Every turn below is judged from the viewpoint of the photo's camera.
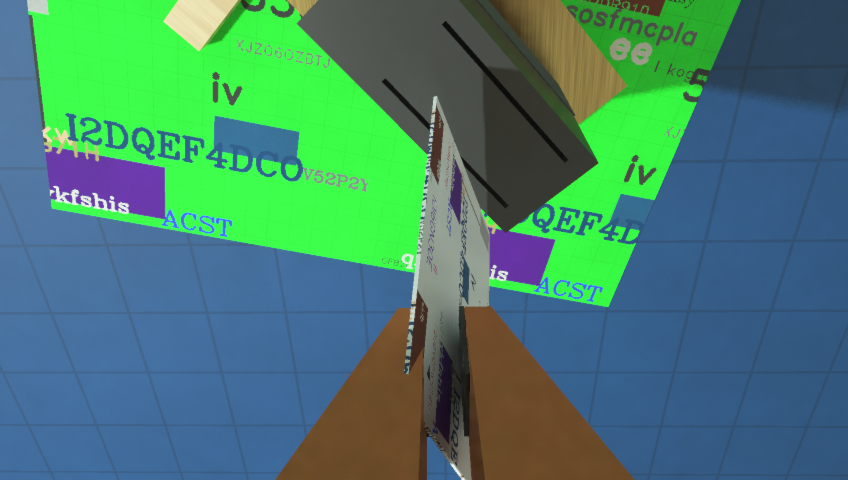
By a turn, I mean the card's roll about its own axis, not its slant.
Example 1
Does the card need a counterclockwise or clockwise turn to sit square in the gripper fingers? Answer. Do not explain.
clockwise
